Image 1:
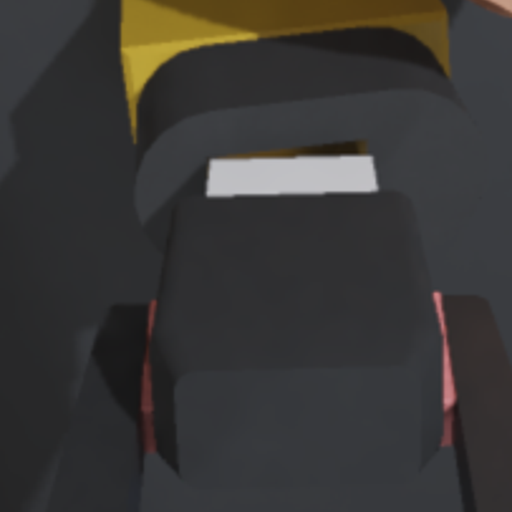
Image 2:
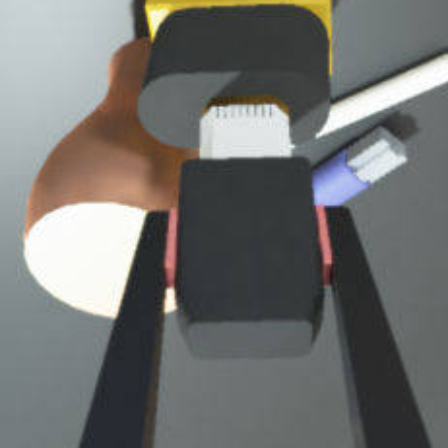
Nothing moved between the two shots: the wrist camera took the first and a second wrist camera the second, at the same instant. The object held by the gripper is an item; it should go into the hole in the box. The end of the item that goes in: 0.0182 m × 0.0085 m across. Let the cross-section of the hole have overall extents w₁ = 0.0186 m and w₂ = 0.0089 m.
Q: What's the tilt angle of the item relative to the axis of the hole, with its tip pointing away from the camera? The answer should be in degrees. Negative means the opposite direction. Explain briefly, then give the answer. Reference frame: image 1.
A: If it were straight, the item would be seen about 23° from end-on
It's seen about 21° from end-on
Its rear end leans 23 - 21 = 2° closer to the camera, so its tip points farther from the camera
=> 2
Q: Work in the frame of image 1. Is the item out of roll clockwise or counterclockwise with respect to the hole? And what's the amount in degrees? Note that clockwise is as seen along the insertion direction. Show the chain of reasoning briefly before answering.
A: Across its tip, its midline runs from (212, 194) to (371, 190)
Matched to the hole, that would run from (213, 199) to (371, 185)
So it's rolled about 4° clockwise
=> clockwise, 4°
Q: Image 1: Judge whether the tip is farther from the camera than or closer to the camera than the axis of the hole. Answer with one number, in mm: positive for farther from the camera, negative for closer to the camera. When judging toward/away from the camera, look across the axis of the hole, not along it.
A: 0.0
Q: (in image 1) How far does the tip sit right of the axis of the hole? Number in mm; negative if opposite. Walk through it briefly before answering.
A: Tip at (292, 192), hole at (289, 184)
Gap along the axis ≈ 2.6 mm
Pushed straight in, it lands at (290, 184)
Its miss has a component of 0.3 px right
Scale that way ≈ 8.61 px/mm
Offset = 0.3 / 8.61 = 0.0 mm
=> 0.0
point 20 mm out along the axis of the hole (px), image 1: (307, 257)
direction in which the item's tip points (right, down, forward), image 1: [0.00, -0.38, 0.93]
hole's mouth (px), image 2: (245, 112)
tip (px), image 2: (244, 120)
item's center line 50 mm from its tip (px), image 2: (249, 320)
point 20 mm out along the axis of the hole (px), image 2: (238, 177)
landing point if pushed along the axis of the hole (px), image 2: (245, 112)
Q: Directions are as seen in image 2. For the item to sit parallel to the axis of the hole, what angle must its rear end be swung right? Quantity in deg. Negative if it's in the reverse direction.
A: -5
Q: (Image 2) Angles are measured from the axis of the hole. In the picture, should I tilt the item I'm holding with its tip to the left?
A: No
